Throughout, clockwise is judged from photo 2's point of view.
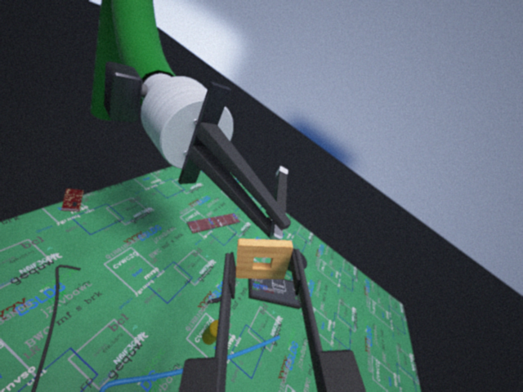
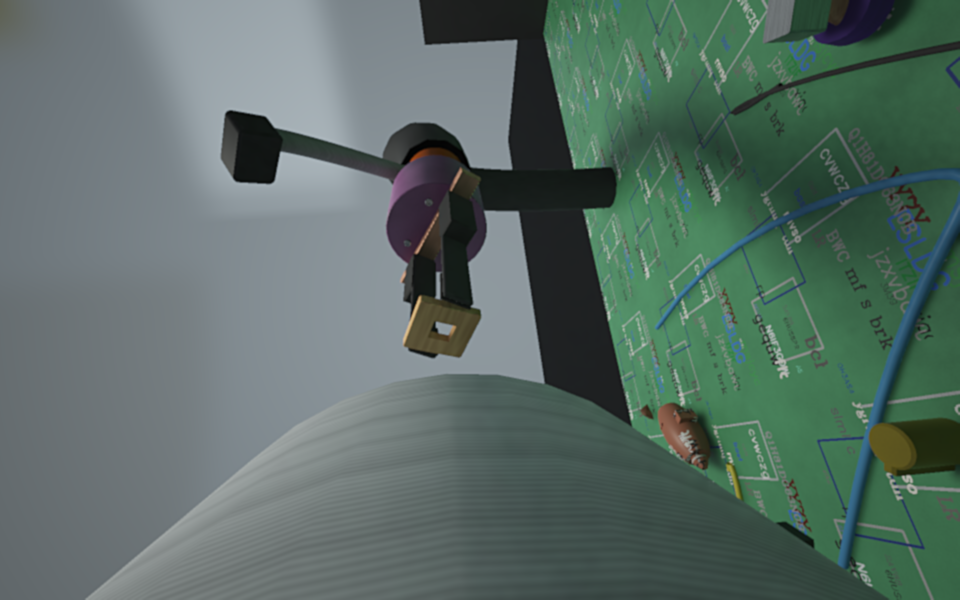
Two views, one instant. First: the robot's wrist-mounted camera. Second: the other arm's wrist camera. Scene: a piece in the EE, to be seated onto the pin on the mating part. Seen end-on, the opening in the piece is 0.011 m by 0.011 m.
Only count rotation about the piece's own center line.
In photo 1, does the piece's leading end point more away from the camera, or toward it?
away
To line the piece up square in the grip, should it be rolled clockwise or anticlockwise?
clockwise
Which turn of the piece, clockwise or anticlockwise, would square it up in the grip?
clockwise
